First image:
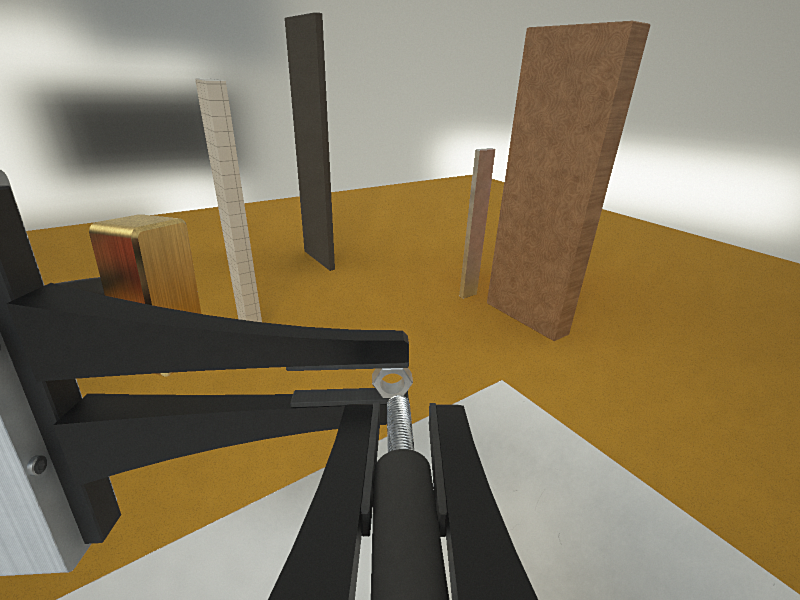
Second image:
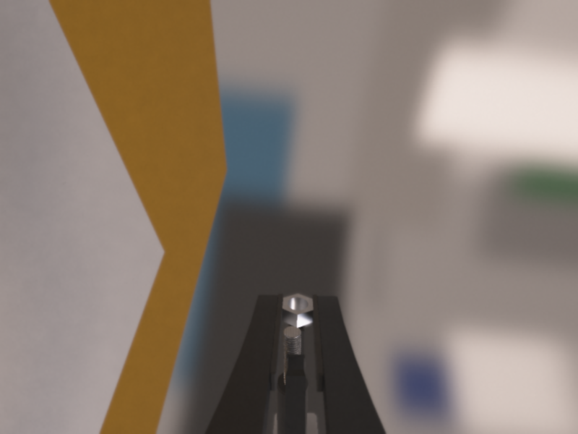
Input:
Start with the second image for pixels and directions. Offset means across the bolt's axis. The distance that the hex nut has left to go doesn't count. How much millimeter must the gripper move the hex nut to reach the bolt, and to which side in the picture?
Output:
2 mm to the left

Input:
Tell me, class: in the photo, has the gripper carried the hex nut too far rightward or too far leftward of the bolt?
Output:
It has carried it too far rightward.

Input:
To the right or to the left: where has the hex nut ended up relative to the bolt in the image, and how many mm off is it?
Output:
To the right, 2 mm

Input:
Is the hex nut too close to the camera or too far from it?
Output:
Too close

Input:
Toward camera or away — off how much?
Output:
1 mm toward the camera.
